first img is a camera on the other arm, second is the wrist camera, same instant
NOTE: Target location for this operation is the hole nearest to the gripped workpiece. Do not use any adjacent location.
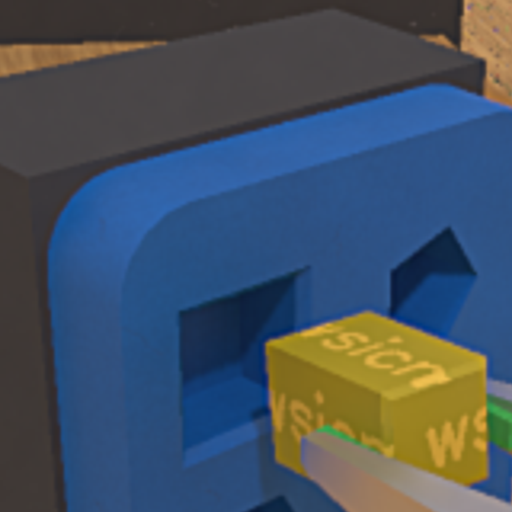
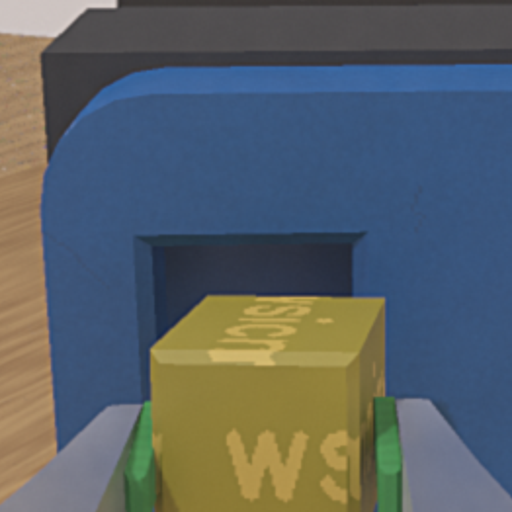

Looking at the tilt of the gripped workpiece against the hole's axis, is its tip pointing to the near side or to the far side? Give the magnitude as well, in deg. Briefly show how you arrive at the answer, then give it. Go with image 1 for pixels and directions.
If it were straight, the gripped workpiece would be seen about 50° from end-on
It's seen about 40° from end-on
Its rear end leans 50 - 40 = 10° to the near side, so its tip points to the far side
Answer: 10° to the far side
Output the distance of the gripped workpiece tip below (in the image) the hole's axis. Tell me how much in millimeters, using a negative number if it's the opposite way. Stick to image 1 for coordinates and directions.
-2.2
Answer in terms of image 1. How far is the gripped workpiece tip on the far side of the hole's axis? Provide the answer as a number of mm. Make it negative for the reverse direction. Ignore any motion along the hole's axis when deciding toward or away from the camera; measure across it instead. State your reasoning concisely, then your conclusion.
Image 1: tip at [318, 383], hole at [248, 366]
Image 2: tip at [298, 381], hole at [254, 344]
Let g be the gap along the axis, d the offset away from image 1's camera, and s the offset downward in image 1
s ≈ -2.2 mm
In image 1 it looks 8.9 mm out along the axis: 0.74 g + 0.67 d = 8.9
In image 2 it looks 4.4 mm across the axis (right is positive): 0.87 d - 0.49 s = 4.4
Solving: g = 8.6 mm, d = 3.8 mm
Answer: +3.8
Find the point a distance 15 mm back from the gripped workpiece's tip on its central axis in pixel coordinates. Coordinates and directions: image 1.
[391, 416]
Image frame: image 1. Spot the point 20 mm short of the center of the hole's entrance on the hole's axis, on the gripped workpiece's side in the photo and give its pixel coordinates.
[356, 423]
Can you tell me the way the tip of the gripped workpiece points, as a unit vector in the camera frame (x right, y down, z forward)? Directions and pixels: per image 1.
[-0.67, -0.33, 0.66]
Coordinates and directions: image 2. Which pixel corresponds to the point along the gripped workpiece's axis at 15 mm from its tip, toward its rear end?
[273, 423]
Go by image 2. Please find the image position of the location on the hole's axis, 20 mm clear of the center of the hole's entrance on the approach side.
[244, 424]
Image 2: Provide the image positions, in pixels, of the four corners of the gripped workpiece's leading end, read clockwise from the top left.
[220, 304], [376, 306], [376, 458], [222, 455]
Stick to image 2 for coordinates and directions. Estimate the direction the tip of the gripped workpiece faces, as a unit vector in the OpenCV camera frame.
[0.06, -0.16, 0.99]
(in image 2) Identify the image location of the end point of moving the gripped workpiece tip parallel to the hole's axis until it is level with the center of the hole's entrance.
[300, 349]
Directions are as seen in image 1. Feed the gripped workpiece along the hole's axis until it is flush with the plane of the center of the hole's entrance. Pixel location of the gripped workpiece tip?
[273, 360]
